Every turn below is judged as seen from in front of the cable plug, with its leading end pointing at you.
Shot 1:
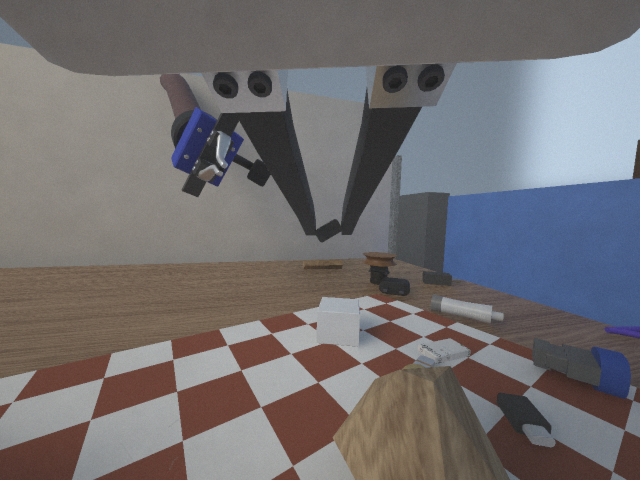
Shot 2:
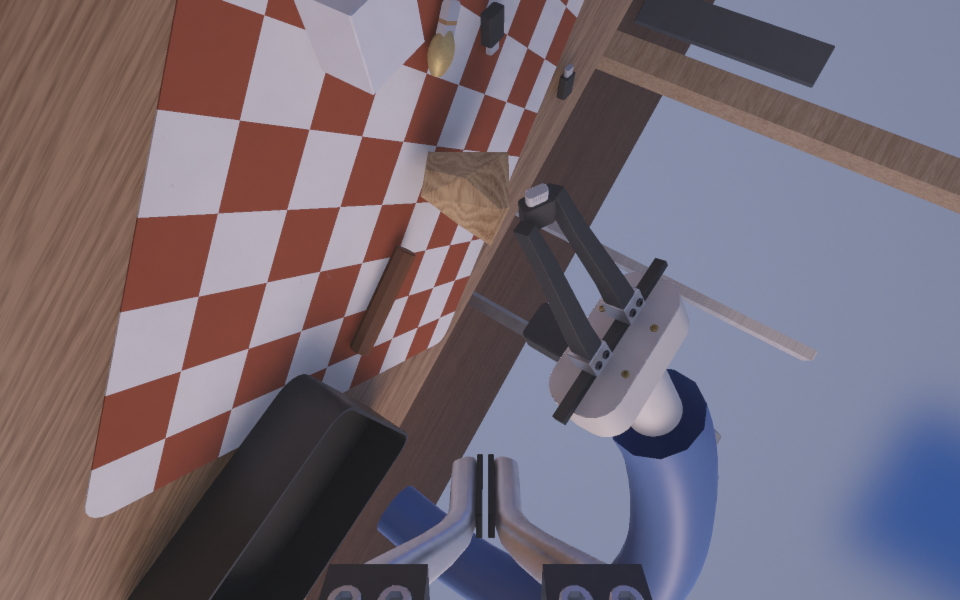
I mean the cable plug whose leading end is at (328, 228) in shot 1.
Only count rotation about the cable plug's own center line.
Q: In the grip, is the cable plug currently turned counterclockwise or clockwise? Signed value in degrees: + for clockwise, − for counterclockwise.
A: 30
